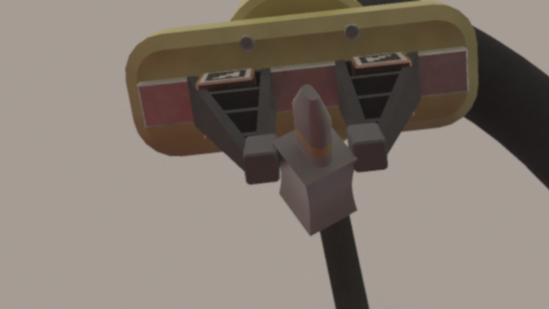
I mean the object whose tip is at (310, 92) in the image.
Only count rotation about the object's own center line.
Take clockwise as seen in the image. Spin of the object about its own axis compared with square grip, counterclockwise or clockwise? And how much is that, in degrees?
26° counterclockwise
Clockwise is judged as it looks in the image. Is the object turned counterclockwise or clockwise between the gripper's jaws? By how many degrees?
26° counterclockwise
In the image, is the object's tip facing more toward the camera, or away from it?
toward
